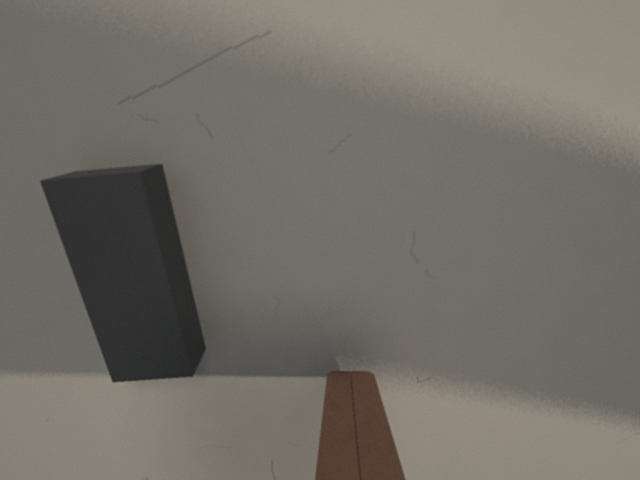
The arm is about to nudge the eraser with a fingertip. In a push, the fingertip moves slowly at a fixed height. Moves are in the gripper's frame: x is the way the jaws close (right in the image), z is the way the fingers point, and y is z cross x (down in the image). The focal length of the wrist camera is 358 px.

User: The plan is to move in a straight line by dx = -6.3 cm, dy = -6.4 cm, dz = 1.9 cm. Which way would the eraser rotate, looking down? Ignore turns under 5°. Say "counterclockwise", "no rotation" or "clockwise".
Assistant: counterclockwise
